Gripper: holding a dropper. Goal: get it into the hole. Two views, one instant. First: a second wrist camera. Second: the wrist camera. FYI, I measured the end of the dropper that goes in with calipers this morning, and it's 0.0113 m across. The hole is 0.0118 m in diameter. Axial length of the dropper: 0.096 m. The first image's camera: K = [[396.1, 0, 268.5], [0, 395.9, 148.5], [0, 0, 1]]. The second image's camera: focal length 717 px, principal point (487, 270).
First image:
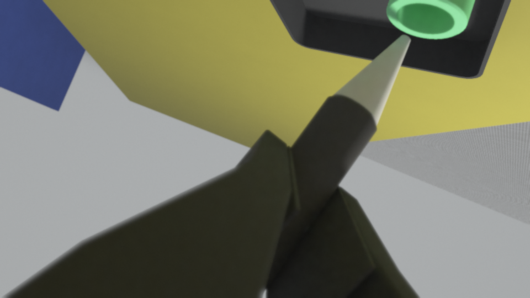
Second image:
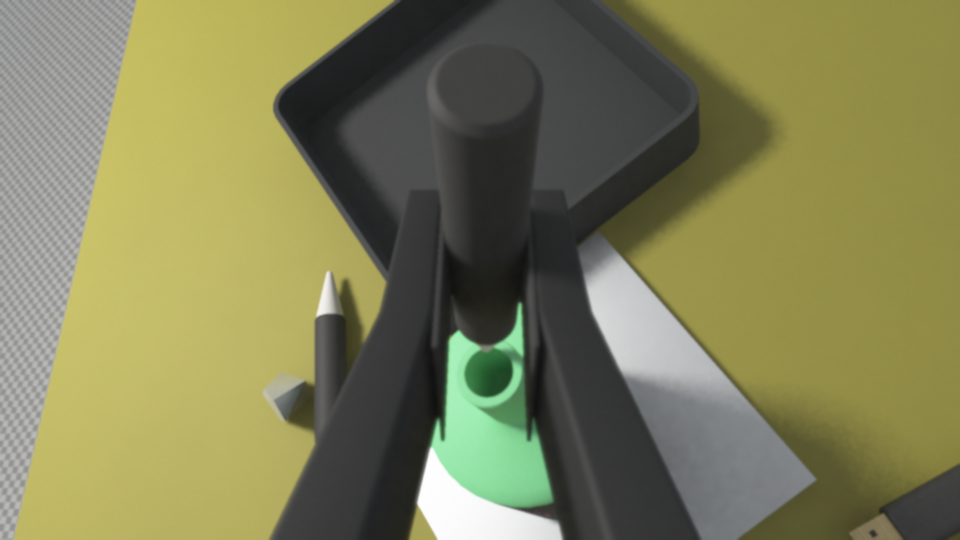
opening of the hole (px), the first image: (424, 19)
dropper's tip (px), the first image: (405, 38)
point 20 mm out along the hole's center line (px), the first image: (395, 107)
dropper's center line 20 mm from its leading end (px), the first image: (355, 108)
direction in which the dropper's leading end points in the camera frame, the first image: [0.59, -0.79, 0.15]
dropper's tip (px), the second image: (486, 347)
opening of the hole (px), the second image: (488, 372)
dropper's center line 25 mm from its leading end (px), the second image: (486, 310)
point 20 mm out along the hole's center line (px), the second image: (461, 348)
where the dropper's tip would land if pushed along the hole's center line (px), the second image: (489, 350)
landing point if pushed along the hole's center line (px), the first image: (409, 27)
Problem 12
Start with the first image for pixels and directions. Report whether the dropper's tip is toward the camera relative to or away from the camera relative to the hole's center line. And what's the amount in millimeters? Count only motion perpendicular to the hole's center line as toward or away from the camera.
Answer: away, 5 mm
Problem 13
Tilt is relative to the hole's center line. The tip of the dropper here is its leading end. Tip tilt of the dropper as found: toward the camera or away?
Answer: As found, the tip is tilted 7° away from the camera.
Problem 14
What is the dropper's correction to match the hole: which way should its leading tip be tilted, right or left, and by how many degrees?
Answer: Left, 15 degrees
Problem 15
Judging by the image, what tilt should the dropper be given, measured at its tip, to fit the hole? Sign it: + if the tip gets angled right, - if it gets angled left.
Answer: -15°
